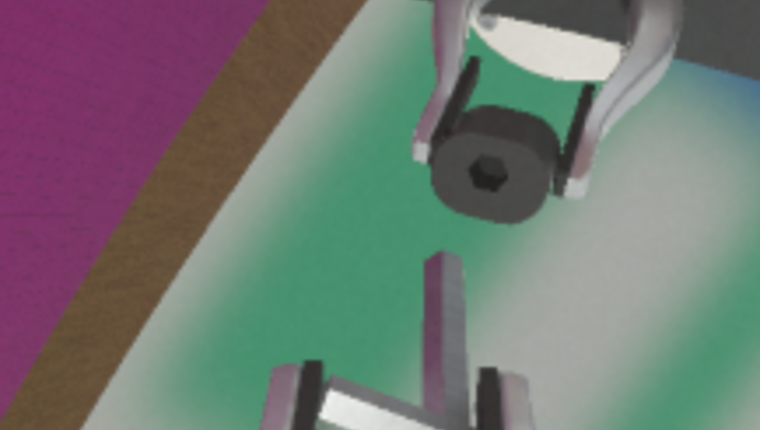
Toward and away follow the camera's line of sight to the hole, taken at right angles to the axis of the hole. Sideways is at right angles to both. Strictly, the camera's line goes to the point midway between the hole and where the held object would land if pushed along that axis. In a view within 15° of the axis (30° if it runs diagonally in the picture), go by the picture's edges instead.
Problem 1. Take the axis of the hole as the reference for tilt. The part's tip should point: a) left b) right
b
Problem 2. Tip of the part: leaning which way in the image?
Left
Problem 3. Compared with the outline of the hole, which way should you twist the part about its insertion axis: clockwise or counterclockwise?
Twist it counterclockwise.
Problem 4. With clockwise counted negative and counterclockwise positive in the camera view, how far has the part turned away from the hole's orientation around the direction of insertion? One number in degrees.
-16°
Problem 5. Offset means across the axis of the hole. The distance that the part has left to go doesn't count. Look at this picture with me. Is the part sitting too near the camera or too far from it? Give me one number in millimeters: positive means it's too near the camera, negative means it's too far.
-3 mm
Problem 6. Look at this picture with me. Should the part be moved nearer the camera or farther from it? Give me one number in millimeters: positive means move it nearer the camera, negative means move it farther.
+3 mm
